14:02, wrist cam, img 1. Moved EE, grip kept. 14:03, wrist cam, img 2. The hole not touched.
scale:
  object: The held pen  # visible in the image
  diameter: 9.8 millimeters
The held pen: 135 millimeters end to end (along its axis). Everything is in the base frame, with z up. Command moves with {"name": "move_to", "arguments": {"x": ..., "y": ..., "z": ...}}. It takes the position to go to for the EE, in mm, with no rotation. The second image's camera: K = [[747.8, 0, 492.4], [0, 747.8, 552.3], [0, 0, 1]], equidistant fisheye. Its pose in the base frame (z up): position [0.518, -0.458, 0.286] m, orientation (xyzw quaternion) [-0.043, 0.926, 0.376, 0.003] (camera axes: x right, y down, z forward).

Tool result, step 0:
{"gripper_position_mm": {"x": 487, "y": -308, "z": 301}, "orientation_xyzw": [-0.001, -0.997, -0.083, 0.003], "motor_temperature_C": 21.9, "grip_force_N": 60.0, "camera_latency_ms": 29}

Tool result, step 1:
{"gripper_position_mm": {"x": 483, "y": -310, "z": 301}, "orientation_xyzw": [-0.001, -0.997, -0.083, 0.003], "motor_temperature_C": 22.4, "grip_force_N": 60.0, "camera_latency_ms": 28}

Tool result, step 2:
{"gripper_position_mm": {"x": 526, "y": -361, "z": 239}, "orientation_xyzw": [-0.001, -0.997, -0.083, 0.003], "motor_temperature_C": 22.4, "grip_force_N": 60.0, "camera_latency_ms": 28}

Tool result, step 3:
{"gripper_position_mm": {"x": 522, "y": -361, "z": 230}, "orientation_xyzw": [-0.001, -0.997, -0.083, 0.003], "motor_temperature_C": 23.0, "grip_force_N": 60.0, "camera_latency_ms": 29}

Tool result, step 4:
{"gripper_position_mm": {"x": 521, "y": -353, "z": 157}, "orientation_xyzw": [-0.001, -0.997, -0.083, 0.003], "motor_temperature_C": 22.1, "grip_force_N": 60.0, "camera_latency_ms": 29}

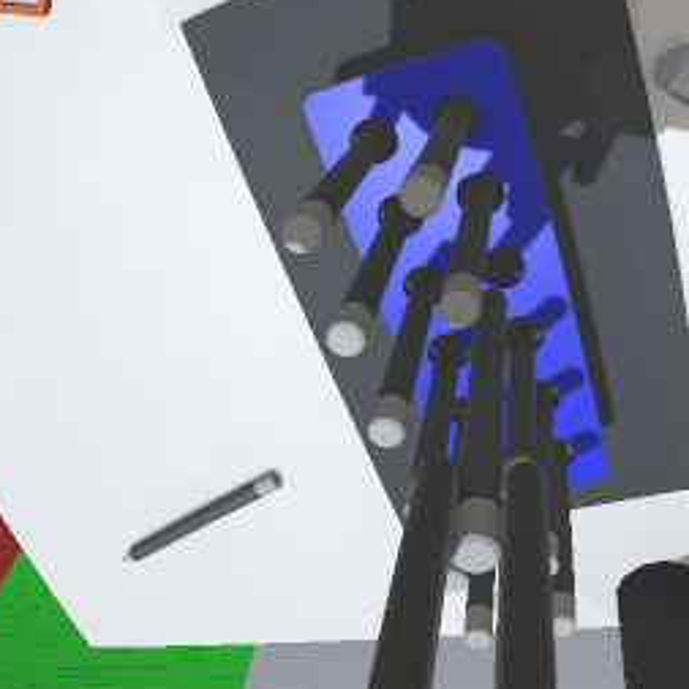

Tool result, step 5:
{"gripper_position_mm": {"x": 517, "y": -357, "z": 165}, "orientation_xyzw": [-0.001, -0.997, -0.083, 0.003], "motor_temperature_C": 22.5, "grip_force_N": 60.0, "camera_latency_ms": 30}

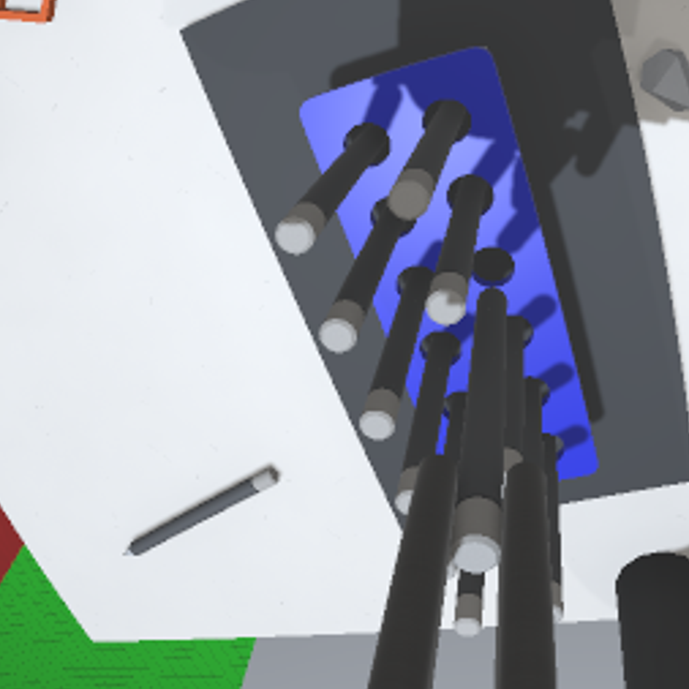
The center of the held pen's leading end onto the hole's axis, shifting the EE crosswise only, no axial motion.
{"name": "move_to", "arguments": {"x": 518, "y": -353, "z": 165}}
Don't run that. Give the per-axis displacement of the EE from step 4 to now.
{"x": -4, "y": -4, "z": 8}
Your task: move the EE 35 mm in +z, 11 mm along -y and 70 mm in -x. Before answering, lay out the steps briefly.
Now at {"x": 517, "y": -357, "z": 165}
Move by {"x": -70, "y": -11, "z": 35}
x: 517 - 70 = 447
y: -357 - 11 = -368
z: 165 + 35 = 200
Answer: {"name": "move_to", "arguments": {"x": 447, "y": -368, "z": 200}}
